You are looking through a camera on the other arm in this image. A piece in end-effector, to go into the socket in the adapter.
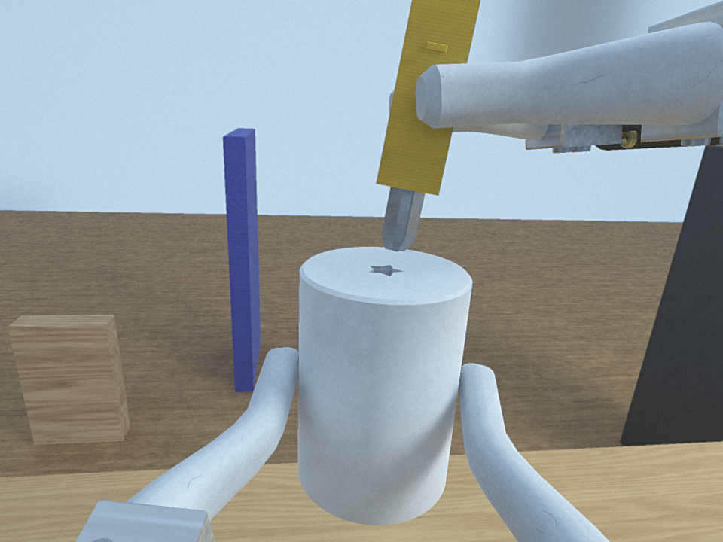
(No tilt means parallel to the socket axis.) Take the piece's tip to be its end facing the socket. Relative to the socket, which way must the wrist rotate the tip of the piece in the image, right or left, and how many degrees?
Right, 7 degrees
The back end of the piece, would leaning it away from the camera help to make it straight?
No
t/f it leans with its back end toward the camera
false
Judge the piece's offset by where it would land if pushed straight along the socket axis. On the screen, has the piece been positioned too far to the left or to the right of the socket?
It has been positioned too far to the right.
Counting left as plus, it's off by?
-1.7 mm
